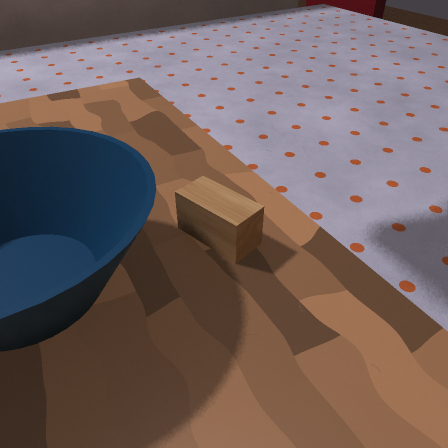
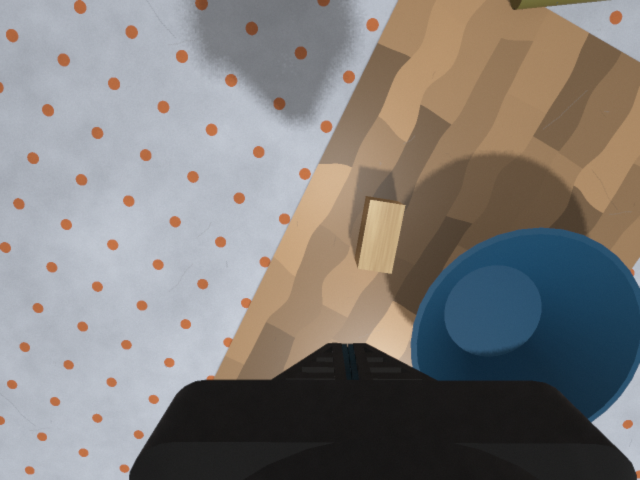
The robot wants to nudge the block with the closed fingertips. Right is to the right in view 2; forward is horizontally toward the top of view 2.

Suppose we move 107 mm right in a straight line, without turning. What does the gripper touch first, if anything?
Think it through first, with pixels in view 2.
Path of the gripper's tip: [346, 350] to [631, 352]
Height above the table: 119 mm to 119 mm
Nothing is in the way.
Answer: Nothing
